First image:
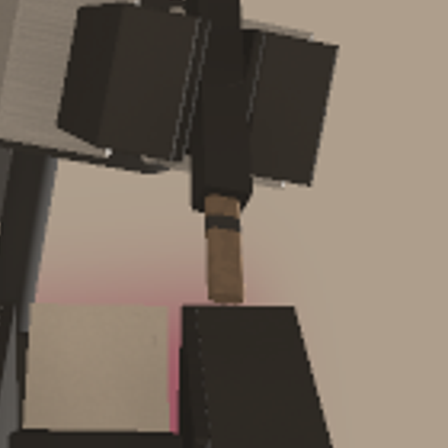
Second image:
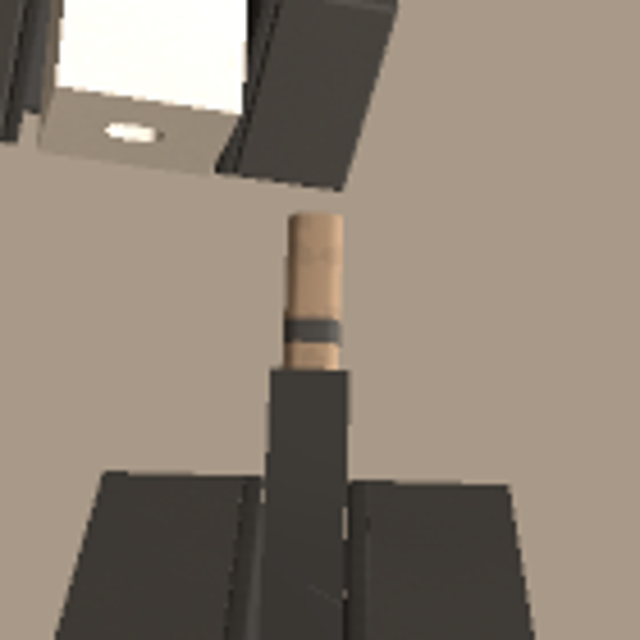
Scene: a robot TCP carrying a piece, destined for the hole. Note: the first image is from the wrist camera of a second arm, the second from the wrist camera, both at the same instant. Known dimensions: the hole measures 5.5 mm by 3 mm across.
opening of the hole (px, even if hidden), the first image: (99, 334)
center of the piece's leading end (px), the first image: (226, 299)
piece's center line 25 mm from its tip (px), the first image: (219, 156)
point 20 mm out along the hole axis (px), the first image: (102, 210)
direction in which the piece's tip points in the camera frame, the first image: [-0.01, 0.77, -0.64]
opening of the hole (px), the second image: (136, 133)
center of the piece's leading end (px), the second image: (315, 218)
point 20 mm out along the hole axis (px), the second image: (120, 326)
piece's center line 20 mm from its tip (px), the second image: (308, 416)
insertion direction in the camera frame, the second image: [0.03, -0.93, 0.37]
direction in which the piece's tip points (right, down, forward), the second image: [0.02, -0.92, 0.38]
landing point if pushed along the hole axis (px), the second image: (318, 145)
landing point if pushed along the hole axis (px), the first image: (228, 349)
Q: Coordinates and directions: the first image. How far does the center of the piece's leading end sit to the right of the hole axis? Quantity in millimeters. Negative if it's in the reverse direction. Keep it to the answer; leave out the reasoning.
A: 17.3
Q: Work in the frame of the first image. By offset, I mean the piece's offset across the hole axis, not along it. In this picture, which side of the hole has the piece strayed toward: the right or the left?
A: It has strayed toward the right.
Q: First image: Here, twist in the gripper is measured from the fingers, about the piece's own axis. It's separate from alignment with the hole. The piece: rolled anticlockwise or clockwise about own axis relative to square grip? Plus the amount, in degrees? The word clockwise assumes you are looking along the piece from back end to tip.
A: Hard to tell from this view: somewhere between 27 degrees clockwise and 10 degrees anticlockwise. A closer look or another angle would help.
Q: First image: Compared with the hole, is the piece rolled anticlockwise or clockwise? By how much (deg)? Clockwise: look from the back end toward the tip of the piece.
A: Can't tell exactly from this view: probably between 1 degree anticlockwise and 39 degrees anticlockwise. I'd look again from closer, or from another side.
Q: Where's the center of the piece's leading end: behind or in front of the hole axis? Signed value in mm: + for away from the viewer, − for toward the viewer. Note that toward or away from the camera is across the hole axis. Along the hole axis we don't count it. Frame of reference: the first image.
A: 4.2
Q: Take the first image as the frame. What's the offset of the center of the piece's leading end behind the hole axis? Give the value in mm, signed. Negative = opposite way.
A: 4.2
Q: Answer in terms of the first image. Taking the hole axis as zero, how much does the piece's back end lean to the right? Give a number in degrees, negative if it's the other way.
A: 0
